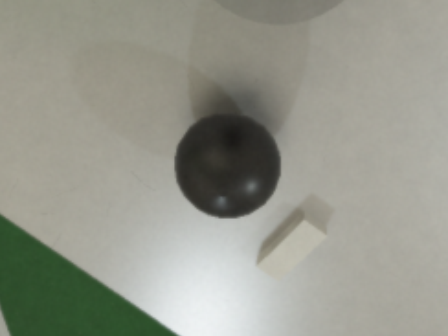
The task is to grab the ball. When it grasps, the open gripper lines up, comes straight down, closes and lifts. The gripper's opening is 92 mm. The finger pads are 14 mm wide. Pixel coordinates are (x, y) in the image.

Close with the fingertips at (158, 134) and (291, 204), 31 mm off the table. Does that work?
Yes.
